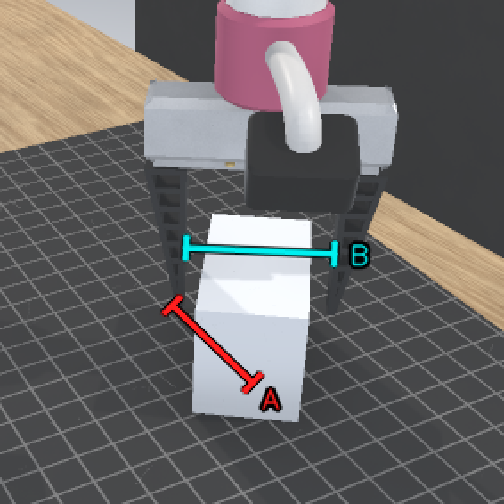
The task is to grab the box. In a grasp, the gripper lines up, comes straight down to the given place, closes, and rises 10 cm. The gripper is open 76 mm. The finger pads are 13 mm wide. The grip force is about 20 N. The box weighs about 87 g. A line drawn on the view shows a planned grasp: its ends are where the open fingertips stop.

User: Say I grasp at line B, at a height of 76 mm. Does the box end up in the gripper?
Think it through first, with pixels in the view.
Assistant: Open fingertips: (186, 247) and (334, 254)
Way in: clear.
Between the pads: nothing. They close 10 mm short of it.
Answer: No.
